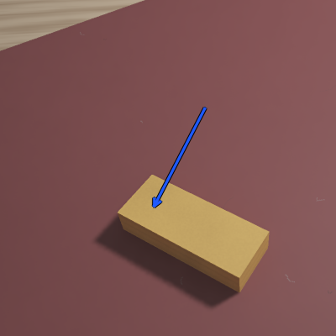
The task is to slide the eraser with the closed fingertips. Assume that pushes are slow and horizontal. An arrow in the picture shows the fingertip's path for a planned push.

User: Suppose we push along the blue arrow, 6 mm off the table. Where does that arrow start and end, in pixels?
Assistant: From [204, 108] to [154, 205]

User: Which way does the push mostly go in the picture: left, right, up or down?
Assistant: down

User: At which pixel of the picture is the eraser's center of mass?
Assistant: [193, 230]

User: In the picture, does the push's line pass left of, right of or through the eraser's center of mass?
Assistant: Left of it

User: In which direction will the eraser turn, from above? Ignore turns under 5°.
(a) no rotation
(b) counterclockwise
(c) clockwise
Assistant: b
